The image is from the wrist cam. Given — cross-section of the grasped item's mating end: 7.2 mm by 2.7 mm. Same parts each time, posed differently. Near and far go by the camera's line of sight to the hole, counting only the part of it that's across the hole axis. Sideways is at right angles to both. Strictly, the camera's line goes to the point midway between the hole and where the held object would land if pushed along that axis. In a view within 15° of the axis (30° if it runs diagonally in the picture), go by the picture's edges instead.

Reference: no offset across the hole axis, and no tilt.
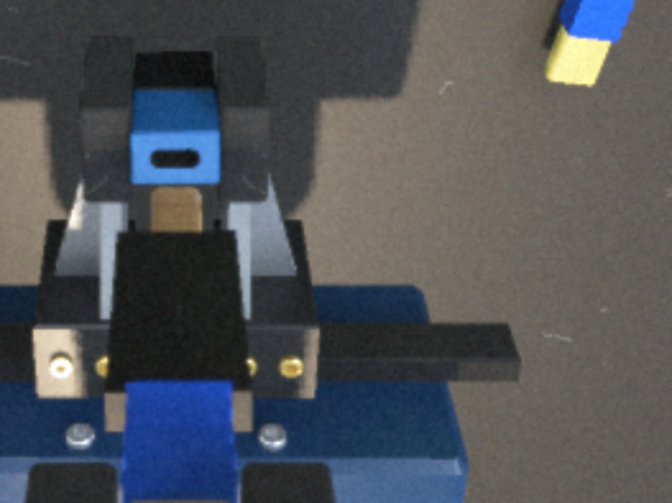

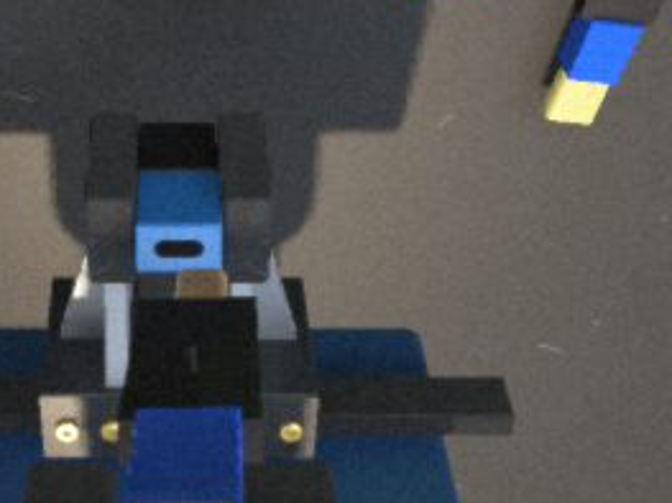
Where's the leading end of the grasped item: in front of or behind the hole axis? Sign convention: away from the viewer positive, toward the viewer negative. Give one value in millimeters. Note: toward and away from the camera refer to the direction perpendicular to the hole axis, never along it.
-2.5

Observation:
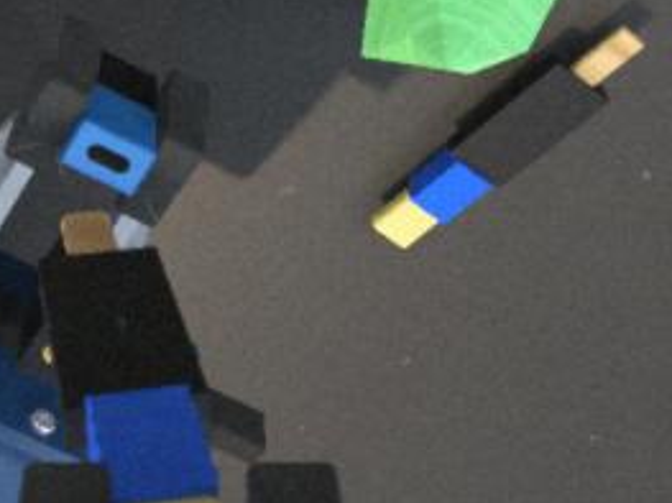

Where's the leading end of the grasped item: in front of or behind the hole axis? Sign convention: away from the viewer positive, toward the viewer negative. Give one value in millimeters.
-3.3

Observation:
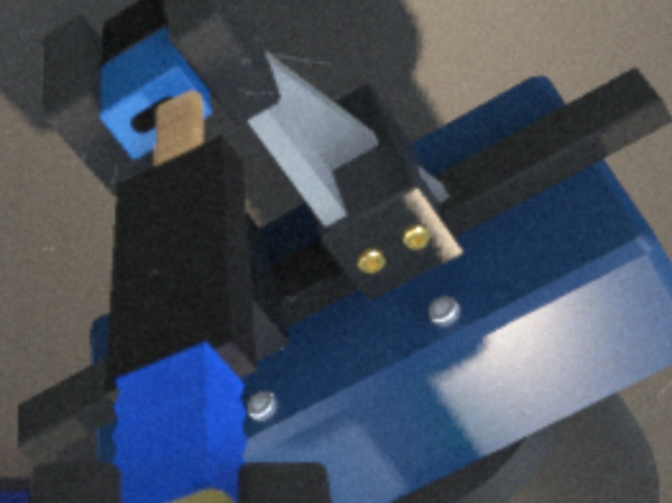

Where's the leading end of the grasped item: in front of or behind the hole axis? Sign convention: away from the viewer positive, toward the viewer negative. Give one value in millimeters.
-2.2

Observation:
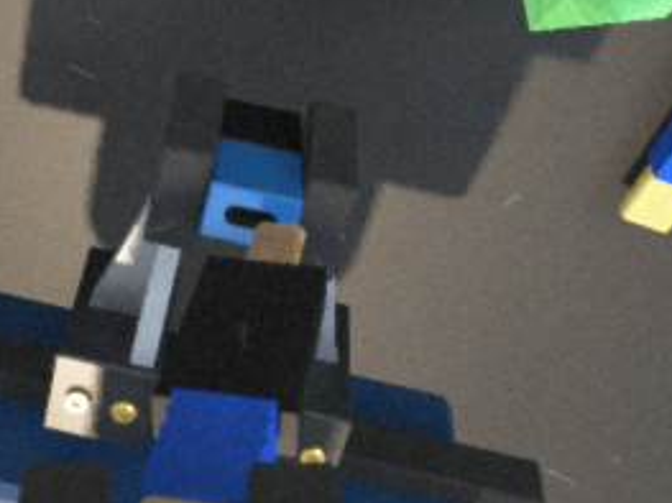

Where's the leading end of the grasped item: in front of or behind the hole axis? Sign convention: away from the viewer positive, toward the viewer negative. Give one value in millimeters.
1.0

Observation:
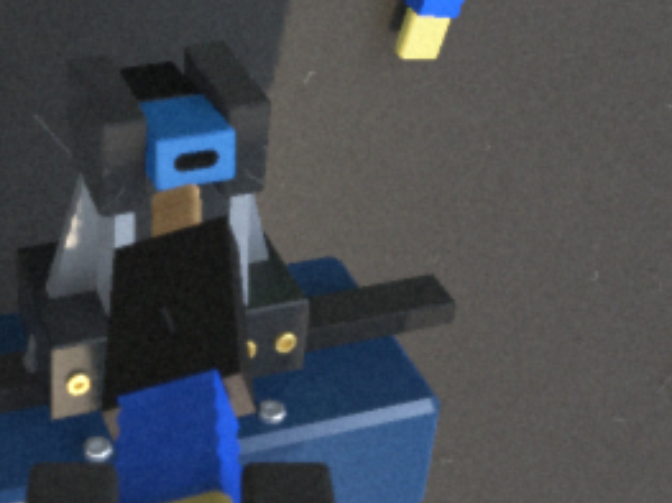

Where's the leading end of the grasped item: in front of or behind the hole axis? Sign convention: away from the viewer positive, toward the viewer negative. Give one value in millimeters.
-10.0
